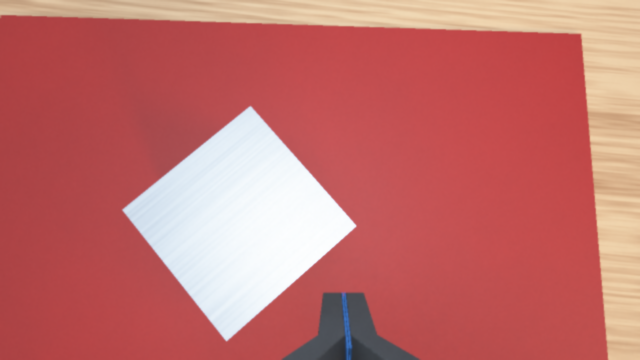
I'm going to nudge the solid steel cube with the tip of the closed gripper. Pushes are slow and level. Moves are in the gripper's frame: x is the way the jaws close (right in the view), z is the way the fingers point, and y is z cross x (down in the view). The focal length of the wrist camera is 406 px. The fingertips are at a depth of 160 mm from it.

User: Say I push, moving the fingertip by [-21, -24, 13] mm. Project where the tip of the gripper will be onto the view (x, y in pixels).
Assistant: [289, 239]

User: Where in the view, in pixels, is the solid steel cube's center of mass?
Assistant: [252, 223]

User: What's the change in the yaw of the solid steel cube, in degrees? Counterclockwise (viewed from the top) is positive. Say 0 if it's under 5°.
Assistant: 10
